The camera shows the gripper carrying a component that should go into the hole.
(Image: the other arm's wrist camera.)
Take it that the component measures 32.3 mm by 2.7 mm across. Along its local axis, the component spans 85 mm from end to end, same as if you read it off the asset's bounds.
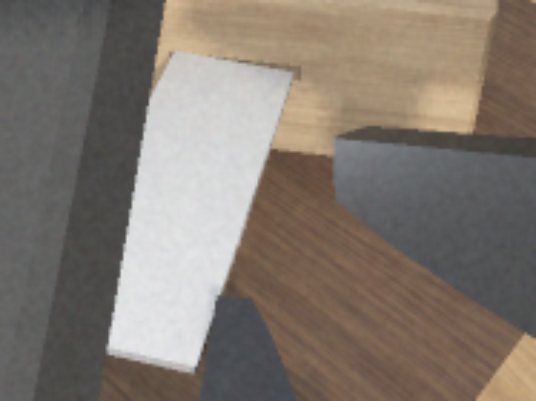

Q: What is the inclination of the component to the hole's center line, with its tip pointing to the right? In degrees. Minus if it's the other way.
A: +5

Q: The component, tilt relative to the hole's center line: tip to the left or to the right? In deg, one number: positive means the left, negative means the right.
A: -5
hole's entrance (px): [234, 67]
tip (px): [233, 64]
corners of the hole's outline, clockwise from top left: [169, 53], [299, 67], [298, 82], [170, 67]
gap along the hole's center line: 0.0016 m
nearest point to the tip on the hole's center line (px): [233, 71]
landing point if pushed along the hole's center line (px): [234, 60]
